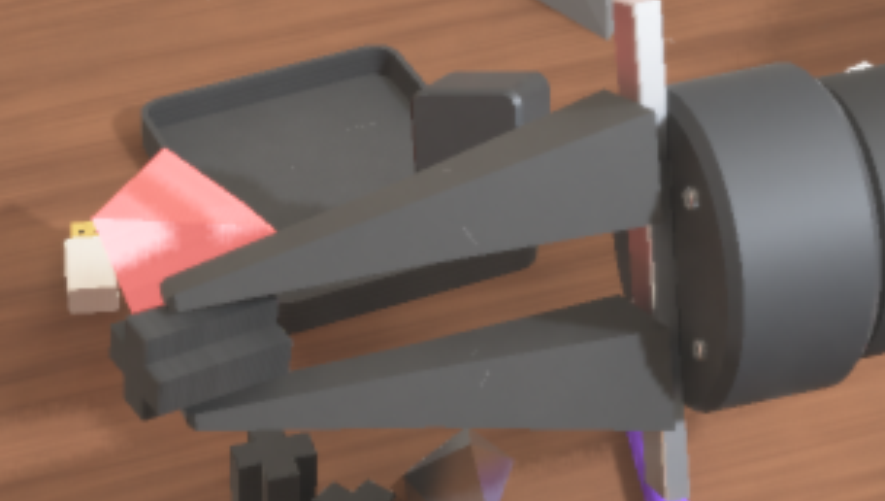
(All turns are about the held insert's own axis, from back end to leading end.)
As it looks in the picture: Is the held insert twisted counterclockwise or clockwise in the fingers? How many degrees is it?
Clockwise, 24°
